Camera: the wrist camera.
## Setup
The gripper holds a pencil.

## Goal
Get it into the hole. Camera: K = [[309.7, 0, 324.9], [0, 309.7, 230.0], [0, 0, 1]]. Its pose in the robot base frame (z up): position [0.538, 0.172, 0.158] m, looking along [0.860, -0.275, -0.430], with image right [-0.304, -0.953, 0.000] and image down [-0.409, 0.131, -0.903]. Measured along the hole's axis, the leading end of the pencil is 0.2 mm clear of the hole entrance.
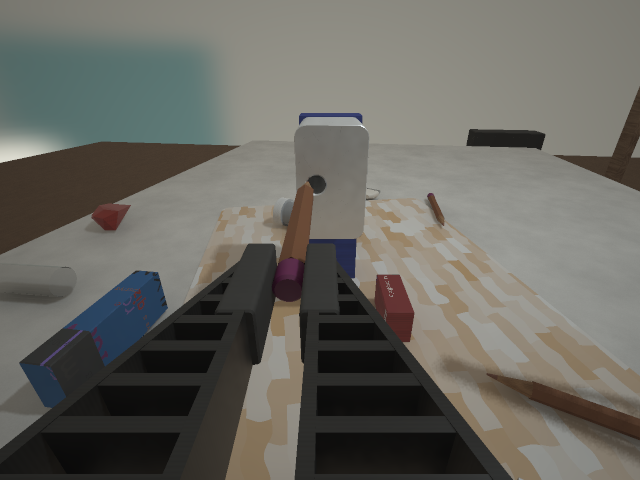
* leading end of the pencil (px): (307, 181)
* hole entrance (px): (316, 185)
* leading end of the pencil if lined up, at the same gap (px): (316, 185)
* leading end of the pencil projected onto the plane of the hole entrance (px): (307, 181)
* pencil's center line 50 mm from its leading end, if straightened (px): (302, 212)

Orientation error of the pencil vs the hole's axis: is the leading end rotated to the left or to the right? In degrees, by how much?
0°

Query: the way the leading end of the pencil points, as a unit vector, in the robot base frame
[0.95, -0.30, 0.00]

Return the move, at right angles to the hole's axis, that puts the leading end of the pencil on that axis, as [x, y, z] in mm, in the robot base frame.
[-1.6, -5.0, -2.3]

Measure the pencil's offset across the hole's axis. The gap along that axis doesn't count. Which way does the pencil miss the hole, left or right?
left

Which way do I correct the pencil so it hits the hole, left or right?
right

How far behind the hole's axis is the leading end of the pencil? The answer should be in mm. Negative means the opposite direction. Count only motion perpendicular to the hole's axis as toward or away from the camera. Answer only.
-1.4

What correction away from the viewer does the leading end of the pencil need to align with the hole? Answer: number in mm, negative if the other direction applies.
+1.4

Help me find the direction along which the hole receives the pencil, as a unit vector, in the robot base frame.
[0.95, -0.31, 0.00]
